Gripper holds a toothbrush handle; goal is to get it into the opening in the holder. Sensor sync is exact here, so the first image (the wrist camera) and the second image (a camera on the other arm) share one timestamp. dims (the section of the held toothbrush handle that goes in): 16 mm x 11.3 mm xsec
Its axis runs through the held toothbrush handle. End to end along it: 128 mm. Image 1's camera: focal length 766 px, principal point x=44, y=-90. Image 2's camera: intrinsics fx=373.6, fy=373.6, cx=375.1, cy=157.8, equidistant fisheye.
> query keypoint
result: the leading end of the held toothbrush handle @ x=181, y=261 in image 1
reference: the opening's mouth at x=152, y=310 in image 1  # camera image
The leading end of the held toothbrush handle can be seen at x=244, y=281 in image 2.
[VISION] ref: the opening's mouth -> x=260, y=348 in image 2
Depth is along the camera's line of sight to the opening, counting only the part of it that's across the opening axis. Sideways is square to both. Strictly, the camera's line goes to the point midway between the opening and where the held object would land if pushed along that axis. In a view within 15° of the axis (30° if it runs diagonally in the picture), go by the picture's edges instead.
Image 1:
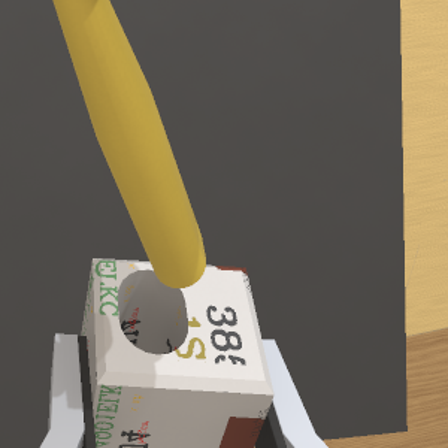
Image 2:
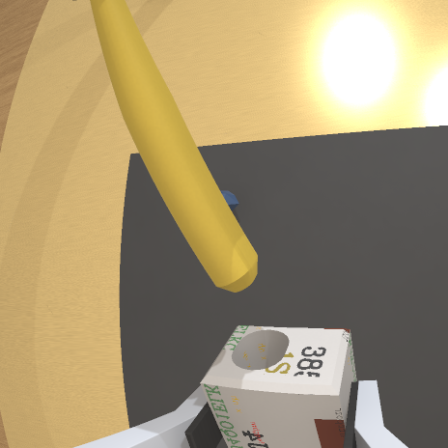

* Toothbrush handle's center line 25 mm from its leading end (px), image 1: x=155, y=195
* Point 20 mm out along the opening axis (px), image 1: x=164, y=257
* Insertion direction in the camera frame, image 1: [-0.06, 0.86, 0.50]
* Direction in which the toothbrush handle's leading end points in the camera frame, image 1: [0.30, 0.78, 0.54]
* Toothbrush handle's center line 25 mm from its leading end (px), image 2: x=194, y=199
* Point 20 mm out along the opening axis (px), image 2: x=247, y=291
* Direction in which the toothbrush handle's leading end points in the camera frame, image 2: [0.43, 0.88, 0.20]
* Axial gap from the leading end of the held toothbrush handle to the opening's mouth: 26 mm
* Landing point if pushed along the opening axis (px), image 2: x=263, y=358
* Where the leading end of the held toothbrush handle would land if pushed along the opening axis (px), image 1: x=164, y=331

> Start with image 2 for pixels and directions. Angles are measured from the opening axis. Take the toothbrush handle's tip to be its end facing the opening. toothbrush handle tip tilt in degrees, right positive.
21

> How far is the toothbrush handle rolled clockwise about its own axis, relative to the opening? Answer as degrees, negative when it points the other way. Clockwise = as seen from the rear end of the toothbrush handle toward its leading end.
-1

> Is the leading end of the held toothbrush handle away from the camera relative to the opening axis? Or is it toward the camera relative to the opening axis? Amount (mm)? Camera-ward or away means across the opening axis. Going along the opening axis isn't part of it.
6 mm toward

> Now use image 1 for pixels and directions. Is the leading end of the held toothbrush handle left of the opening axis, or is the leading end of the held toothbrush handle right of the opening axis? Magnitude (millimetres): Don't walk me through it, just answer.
4 mm right

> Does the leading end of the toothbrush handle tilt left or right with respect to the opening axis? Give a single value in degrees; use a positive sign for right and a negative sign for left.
18

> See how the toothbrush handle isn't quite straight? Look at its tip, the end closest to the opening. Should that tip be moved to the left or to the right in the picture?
Left
